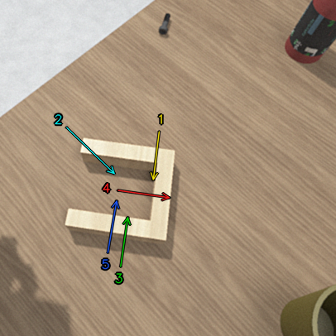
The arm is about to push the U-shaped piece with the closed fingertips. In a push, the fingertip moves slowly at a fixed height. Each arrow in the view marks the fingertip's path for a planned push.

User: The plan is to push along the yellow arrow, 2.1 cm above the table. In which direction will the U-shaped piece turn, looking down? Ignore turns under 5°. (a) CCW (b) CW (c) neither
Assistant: b
